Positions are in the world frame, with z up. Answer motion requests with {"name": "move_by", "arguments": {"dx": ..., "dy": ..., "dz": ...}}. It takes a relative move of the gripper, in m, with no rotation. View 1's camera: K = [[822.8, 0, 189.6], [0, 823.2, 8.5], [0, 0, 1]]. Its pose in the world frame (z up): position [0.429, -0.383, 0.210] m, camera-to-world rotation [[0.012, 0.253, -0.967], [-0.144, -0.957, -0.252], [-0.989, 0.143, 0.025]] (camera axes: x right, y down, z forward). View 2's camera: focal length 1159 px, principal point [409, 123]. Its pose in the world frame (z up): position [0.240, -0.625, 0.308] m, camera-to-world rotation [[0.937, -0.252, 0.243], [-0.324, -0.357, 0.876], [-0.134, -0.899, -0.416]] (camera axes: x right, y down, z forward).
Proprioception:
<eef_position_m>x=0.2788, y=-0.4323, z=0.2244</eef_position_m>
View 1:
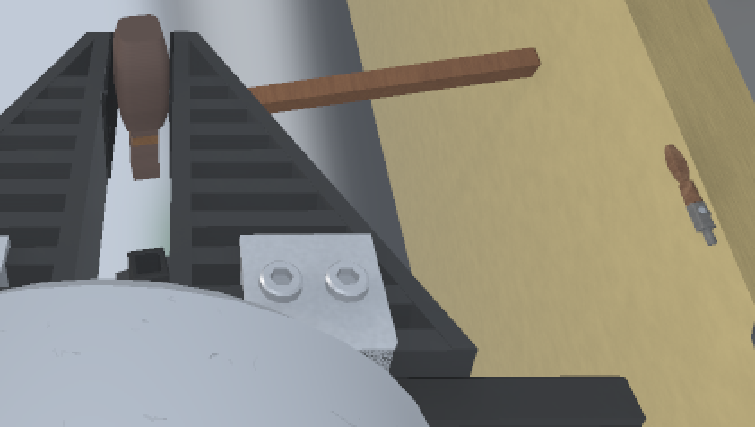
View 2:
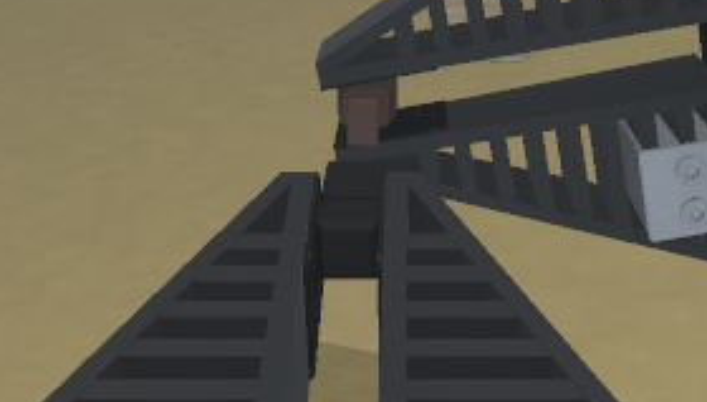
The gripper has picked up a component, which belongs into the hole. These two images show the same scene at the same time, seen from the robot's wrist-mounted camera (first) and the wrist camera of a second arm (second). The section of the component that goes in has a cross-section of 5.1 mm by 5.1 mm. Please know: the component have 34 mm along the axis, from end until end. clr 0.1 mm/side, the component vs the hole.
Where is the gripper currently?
x=0.2788, y=-0.4323, z=0.2244
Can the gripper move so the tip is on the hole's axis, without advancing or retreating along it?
{"name": "move_by", "arguments": {"dx": 0.0000, "dy": 0.0000, "dz": 0.0000}}
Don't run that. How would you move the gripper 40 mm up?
{"name": "move_by", "arguments": {"dx": 0.0000, "dy": 0.0000, "dz": 0.0400}}
